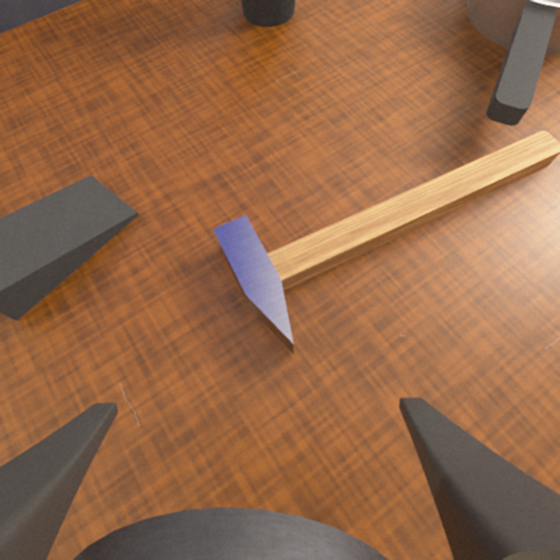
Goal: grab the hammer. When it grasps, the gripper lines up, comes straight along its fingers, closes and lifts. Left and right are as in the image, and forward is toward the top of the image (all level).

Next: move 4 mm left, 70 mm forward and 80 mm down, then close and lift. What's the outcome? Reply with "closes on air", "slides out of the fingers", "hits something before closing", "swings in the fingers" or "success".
success

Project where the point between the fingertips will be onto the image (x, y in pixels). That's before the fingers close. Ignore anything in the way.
[264, 297]

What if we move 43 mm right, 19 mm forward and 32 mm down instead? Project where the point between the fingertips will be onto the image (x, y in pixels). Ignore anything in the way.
[366, 368]

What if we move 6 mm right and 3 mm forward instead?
[274, 397]

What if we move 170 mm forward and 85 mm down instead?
[272, 167]

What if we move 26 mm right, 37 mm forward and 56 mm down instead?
[320, 341]

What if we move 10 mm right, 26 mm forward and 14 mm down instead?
[286, 340]

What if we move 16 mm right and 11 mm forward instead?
[305, 371]

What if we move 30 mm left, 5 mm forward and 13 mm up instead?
[158, 382]
